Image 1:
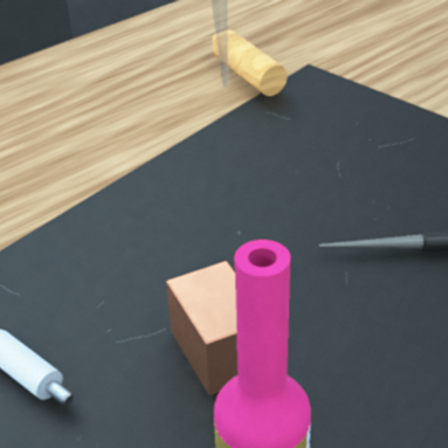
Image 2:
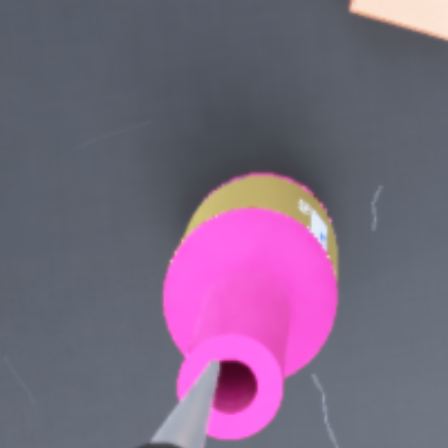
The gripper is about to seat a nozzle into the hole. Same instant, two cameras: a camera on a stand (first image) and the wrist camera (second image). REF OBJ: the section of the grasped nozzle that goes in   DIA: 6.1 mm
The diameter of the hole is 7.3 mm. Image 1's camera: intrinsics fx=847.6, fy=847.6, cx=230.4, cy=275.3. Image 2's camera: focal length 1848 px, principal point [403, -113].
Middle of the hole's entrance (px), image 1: [262, 257]
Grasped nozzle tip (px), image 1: [225, 85]
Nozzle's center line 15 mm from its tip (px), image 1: [221, 23]
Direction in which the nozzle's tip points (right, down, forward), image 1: [0.06, 0.73, 0.68]
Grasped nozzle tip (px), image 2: [214, 364]
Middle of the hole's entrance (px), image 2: [230, 386]
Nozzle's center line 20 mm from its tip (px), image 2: [194, 410]
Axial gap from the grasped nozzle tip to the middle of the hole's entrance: 42.6 mm
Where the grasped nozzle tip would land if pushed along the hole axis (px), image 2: [234, 289]
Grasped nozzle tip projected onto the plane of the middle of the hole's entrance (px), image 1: [230, 233]
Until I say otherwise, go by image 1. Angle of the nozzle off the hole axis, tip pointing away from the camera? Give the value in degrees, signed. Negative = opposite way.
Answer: 1
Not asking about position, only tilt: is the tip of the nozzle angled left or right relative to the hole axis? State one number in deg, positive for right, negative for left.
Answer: 2
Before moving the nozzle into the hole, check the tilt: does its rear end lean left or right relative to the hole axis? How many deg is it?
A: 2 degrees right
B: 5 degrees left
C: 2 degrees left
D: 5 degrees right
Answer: C
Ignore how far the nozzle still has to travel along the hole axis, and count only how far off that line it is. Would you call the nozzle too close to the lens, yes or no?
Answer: No
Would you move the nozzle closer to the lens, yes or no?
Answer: Yes
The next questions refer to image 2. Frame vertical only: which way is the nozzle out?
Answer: Toward the top
